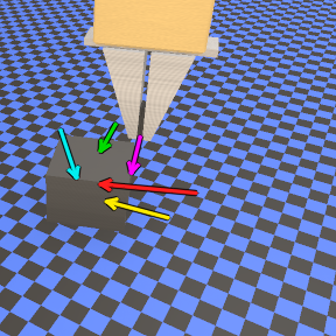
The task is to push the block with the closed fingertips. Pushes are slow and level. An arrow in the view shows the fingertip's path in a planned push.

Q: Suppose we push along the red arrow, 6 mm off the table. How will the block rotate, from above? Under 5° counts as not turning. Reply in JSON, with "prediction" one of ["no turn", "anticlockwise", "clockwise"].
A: {"prediction": "anticlockwise"}
